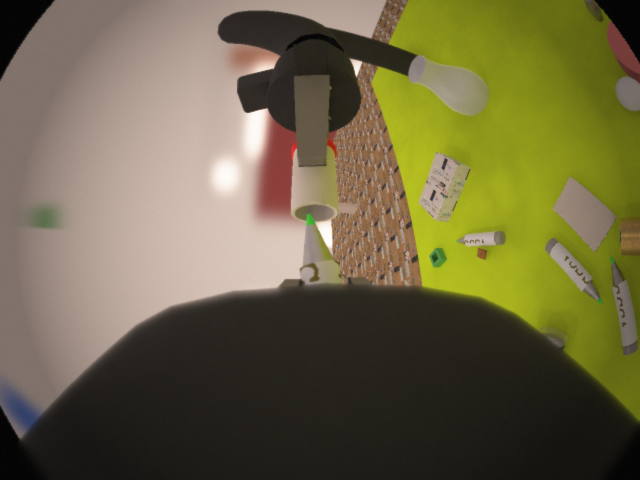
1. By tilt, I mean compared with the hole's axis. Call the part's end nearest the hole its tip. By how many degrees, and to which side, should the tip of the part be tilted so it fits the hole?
9.6° to the right

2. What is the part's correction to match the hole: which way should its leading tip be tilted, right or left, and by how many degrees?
Right, 9.6 degrees

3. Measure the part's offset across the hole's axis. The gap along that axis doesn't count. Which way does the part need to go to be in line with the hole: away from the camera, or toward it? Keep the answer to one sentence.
It needs to go away from the camera.

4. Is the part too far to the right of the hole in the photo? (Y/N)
N

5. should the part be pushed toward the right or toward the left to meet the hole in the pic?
toward the right

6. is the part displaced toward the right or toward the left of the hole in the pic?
toward the left
